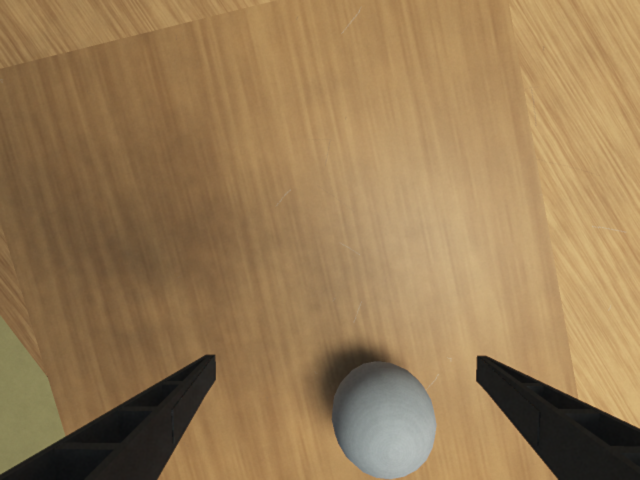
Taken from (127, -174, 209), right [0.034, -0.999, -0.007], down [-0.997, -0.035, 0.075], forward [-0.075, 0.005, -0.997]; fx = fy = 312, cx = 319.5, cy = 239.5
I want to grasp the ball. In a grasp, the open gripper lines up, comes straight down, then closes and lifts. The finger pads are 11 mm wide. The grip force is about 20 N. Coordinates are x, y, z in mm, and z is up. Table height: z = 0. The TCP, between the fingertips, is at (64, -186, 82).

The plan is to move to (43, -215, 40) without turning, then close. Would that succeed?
No
